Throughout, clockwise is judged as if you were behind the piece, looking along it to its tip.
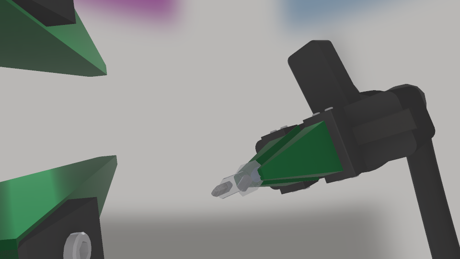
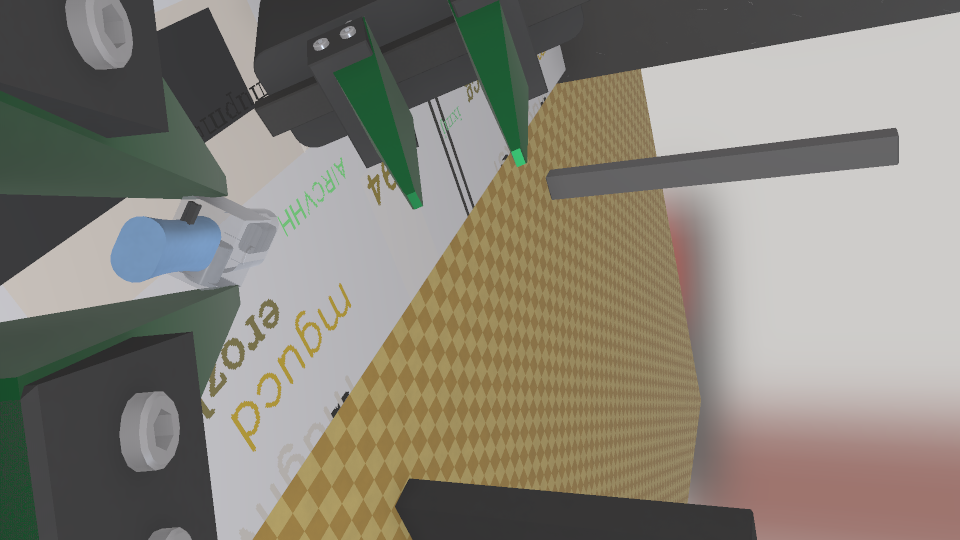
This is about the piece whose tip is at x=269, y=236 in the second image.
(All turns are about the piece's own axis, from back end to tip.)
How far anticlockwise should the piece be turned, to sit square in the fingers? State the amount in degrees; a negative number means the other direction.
31
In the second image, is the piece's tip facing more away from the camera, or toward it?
away
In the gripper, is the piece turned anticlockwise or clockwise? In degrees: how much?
31° clockwise
